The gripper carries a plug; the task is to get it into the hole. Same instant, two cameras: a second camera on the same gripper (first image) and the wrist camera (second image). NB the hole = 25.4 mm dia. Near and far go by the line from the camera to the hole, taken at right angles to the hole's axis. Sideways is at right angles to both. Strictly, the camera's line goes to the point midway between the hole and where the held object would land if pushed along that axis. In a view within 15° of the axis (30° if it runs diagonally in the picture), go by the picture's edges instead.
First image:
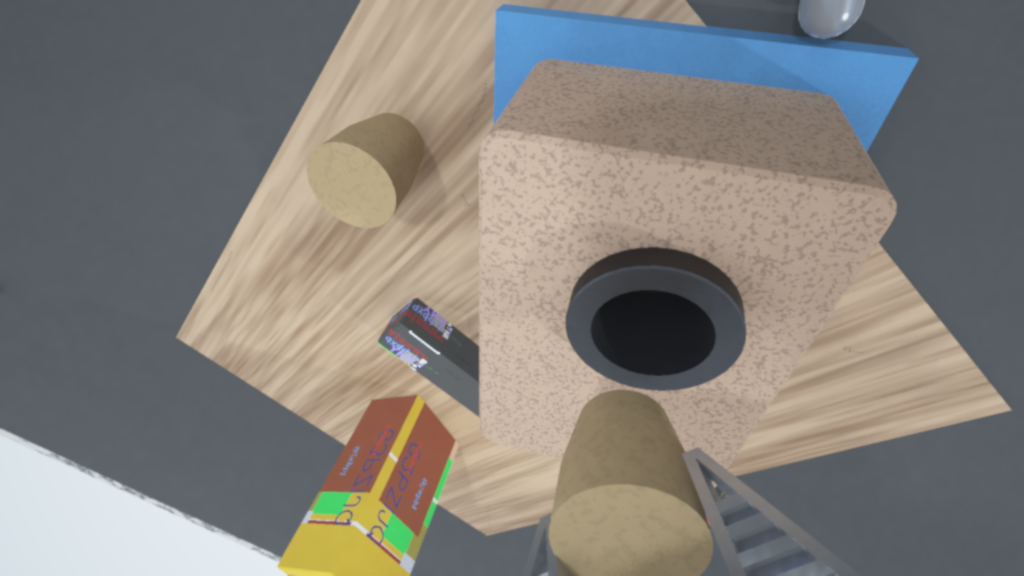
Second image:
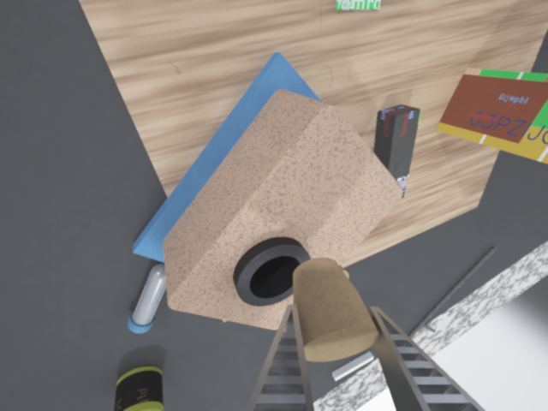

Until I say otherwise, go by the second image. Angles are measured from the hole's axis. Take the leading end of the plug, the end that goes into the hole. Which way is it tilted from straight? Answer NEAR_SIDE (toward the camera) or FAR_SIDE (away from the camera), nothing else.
NEAR_SIDE

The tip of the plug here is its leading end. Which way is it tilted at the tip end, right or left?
right

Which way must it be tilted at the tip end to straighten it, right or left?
left

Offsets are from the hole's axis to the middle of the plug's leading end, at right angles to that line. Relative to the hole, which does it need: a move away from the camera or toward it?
away

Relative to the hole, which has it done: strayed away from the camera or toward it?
toward

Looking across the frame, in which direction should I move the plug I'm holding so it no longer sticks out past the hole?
To the left.

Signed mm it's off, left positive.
-16 mm
